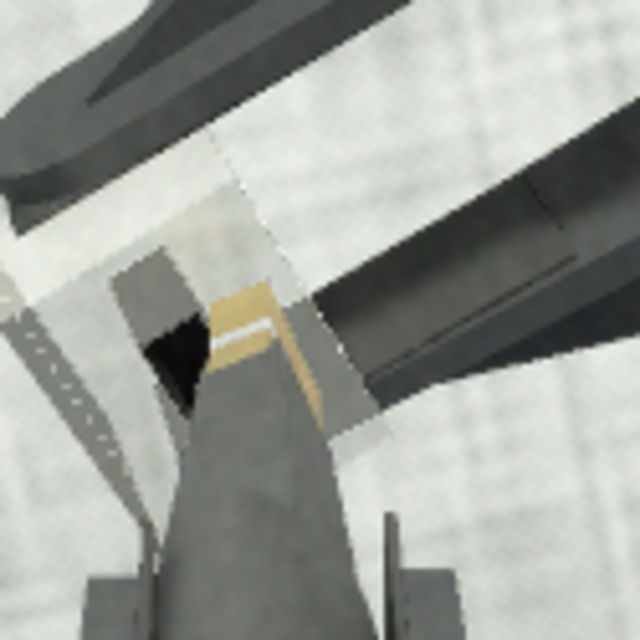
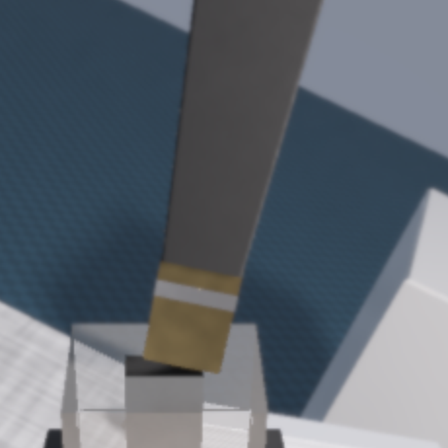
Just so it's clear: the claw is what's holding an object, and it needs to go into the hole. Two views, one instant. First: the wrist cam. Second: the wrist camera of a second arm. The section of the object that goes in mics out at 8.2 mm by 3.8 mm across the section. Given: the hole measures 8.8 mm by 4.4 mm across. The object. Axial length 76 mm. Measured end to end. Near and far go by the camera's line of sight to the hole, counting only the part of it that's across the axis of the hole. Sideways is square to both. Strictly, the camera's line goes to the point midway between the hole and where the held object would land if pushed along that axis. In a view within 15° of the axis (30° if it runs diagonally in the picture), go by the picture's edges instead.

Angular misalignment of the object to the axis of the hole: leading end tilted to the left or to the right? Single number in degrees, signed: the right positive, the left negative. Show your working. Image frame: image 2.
Leading end at (182, 359)
30 mm back along its center line: (243, 66)
If it were straight, that would be at (186, 74)
The difference has a component of 58.9 px to the right
At about 11.22 px/mm, that's 58.9 / 11.22 = 5.2 mm
Its tail end leans asin(5.2 / 30) = 10° that way, so its leading end points to the left
Final answer: -10
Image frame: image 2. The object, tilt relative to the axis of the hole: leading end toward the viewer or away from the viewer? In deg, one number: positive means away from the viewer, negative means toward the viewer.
-9
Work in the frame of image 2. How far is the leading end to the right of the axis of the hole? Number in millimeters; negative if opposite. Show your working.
Leading end at (182, 359), hole at (164, 366)
Gap along the axis ≈ 4.1 mm
Pushed straight in, it lands at (182, 391)
Its miss has a component of 18.1 px to the right
Scale that way ≈ 9.09 px/mm
Offset = 18.1 / 9.09 = 2.0 mm
Final answer: 2.0
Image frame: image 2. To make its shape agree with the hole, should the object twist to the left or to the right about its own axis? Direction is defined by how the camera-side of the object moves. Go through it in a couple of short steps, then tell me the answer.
Across its leading end, its midline runs from (146, 352) to (218, 367)
Matched to the hole, that would run from (146, 353) to (218, 365)
So it's rolled about 7° to the left
Final answer: Right
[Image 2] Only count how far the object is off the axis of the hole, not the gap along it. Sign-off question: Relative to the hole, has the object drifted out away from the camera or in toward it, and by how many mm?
In toward the camera, 4.8 mm
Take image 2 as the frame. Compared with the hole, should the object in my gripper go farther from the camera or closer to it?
It should go farther from the camera.
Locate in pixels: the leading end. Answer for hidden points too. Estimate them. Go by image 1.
(265, 346)
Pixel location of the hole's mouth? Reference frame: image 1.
(201, 382)
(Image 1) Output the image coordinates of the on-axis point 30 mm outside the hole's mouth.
(315, 617)
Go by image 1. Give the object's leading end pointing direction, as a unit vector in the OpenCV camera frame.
[-0.01, -0.41, 0.91]
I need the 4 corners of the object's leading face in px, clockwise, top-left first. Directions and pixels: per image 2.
(148, 345), (219, 359), (217, 374), (144, 359)
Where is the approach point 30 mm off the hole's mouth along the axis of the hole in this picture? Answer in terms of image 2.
(164, 101)
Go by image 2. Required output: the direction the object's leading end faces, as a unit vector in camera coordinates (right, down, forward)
[-0.18, 0.86, 0.48]
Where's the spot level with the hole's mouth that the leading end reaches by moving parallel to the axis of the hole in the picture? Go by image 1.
(250, 319)
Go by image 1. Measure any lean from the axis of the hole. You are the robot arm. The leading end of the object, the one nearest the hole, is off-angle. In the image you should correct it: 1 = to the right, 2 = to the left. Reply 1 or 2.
2
